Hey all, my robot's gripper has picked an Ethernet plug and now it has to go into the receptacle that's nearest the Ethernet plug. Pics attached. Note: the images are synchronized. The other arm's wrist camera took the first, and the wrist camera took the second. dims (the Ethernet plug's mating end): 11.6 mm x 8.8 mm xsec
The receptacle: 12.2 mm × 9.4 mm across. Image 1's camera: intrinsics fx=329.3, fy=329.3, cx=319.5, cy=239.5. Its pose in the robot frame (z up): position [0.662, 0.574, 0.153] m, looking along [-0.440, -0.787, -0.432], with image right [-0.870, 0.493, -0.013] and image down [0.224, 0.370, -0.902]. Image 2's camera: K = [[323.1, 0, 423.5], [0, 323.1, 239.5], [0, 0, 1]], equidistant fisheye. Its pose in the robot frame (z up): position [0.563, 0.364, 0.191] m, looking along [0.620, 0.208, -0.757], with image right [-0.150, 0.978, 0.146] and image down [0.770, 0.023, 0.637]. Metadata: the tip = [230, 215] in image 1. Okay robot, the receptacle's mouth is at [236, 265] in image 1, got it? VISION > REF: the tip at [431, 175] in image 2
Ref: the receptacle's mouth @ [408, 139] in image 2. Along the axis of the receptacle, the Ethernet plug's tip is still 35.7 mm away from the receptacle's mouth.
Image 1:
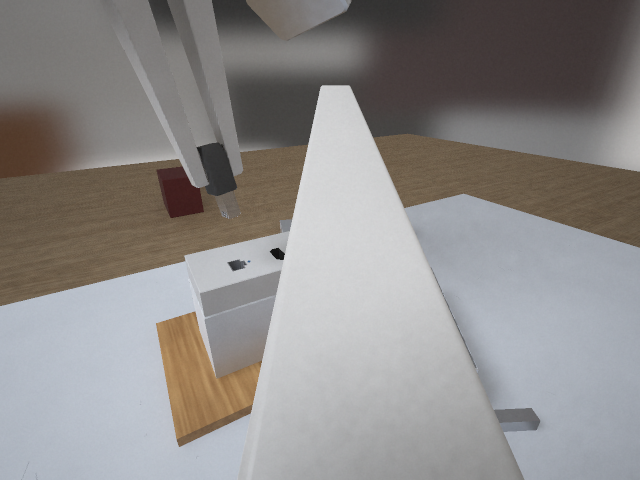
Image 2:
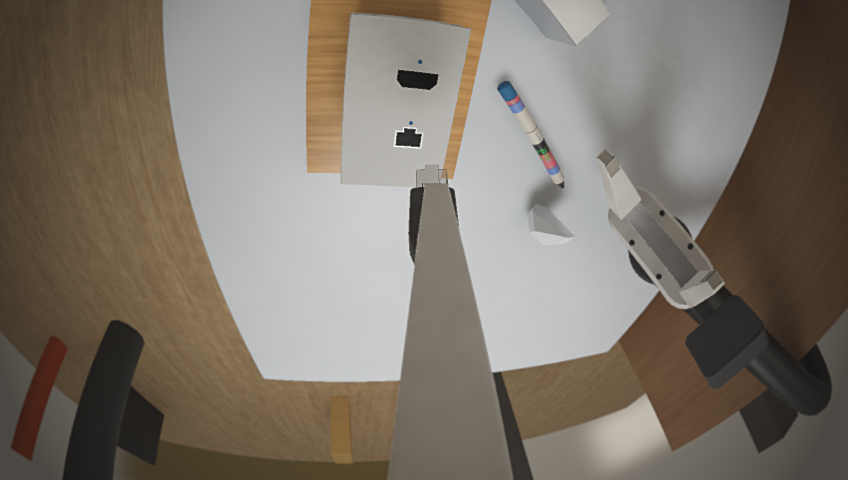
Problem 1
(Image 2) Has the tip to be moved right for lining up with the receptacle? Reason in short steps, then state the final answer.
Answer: Tip at [431, 175], receptacle at [408, 139]
Gap along the axis ≈ 35.7 mm
Pushed straight in, it lands at [419, 140]
Its miss has a component of 9.6 px right
Scale that way ≈ 2.09 px/mm
Offset = 9.6 / 2.09 = 4.6 mm
So: No

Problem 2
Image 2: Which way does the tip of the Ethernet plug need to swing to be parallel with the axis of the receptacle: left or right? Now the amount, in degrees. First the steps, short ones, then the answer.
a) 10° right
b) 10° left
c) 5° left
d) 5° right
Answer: Tip at [431, 175]
10 mm back along its center line: [432, 192]
If it were straight, that would be at [435, 188]
The difference has a component of 4.7 px left
At about 2.76 px/mm, that's 4.7 / 2.76 = 1.7 mm
Its rear end leans asin(1.7 / 10) = 10° that way, so its tip points right
So: b

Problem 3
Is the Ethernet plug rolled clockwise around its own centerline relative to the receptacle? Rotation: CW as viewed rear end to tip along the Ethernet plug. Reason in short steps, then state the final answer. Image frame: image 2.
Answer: Across its tip, its midline runs from [416, 175] to [446, 175]
Matched to the receptacle, that would run from [416, 173] to [446, 177]
So it's rolled about 10° counterclockwise
So: No

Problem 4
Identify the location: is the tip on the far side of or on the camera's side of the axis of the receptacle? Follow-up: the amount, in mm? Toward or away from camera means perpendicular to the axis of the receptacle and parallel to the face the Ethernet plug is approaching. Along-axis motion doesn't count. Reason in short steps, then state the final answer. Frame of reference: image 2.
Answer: Image 2: tip at [431, 175], receptacle at [408, 139]
Image 1: tip at [230, 215], receptacle at [236, 265]
Let g be the gap along the axis, d the offset away from image 2's camera, and s the offset to the right in image 2
s ≈ 4.6 mm
In image 2 it looks 15.8 mm out along the axis: 0.39 g + 0.92 d - 0.03 s = 15.8
In image 1 it looks 28.9 mm out along the axis: 0.88 g - 0.29 d - 0.38 s = 28.9
Solving: g = 35.6 mm, d = 2.2 mm
So: 2.2 mm to the far side

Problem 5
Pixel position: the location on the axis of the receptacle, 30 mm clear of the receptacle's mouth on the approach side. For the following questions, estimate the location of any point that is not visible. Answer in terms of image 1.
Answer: [230, 222]

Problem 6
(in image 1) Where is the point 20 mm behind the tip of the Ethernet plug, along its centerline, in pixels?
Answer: [219, 182]

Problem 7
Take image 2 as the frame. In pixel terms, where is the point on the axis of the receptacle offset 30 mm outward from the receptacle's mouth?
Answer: [416, 167]

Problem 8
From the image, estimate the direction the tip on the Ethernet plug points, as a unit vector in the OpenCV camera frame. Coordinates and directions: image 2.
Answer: [0.00, -0.74, 0.67]

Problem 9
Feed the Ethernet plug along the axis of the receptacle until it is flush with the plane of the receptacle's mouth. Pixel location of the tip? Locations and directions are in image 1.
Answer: [238, 268]

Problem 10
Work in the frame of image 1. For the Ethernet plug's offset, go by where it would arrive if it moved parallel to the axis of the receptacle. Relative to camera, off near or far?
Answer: Near

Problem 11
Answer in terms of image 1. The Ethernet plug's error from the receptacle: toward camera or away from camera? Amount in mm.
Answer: Toward camera, 5.0 mm.

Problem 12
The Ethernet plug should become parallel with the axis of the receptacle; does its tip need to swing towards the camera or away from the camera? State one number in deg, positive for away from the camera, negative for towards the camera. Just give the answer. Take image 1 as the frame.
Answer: +5
